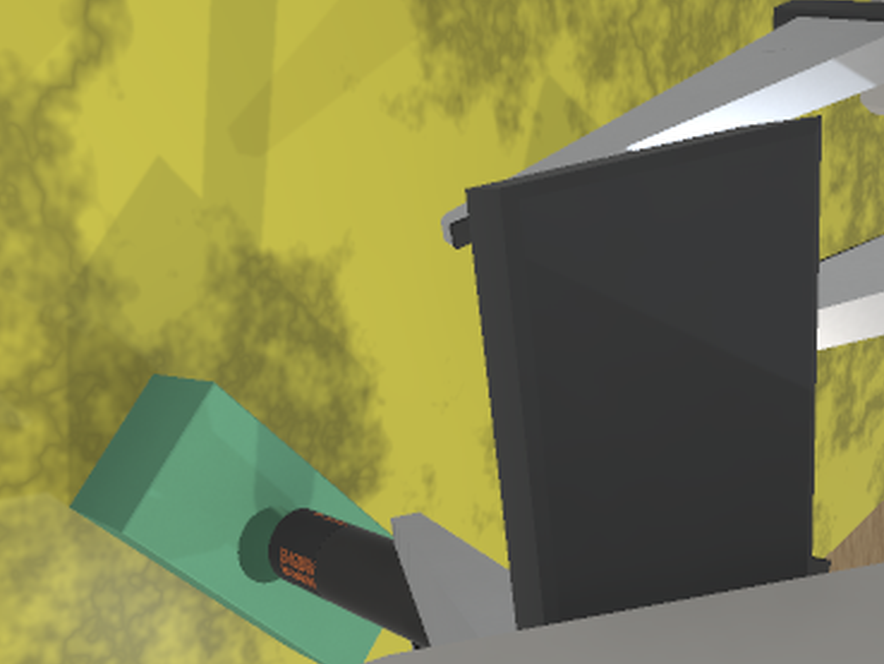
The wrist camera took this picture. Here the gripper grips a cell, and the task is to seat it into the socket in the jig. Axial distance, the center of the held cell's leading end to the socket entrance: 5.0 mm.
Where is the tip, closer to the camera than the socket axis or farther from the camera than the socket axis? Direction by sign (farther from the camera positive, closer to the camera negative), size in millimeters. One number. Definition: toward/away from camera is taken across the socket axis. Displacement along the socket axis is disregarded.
2.1
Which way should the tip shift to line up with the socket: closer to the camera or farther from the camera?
closer
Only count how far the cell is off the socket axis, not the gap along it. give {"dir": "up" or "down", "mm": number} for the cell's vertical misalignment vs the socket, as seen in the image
{"dir": "up", "mm": 1.9}
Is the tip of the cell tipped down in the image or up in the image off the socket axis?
up
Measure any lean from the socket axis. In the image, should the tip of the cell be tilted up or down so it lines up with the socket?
down
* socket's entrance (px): (270, 545)
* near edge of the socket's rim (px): (240, 534)
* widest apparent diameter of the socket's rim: 78 px
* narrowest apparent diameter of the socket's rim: 60 px
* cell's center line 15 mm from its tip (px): (350, 566)
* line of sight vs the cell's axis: 42.3°
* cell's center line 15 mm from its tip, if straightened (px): (349, 563)
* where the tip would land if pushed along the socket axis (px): (281, 538)
